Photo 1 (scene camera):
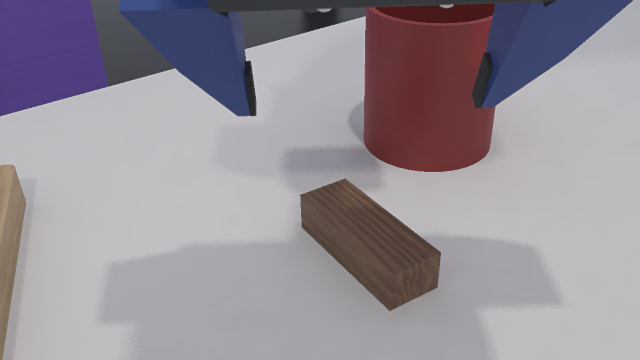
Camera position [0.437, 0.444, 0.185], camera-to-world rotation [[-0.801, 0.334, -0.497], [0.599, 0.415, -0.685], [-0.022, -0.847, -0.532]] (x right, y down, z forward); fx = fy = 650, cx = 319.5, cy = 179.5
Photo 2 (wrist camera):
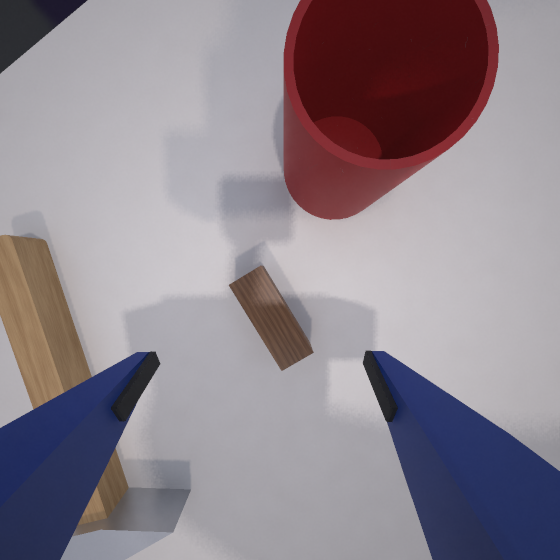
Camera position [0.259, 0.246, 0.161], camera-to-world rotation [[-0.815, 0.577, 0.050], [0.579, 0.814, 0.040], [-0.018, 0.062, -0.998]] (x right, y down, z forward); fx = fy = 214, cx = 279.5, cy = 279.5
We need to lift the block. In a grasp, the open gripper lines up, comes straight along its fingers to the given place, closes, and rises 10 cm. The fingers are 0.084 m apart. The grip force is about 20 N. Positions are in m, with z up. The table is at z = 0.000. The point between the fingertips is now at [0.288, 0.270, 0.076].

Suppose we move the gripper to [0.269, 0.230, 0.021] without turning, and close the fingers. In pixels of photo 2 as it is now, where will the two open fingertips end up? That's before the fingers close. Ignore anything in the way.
[194, 256] and [322, 255]

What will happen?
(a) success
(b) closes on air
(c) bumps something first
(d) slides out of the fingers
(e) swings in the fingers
b
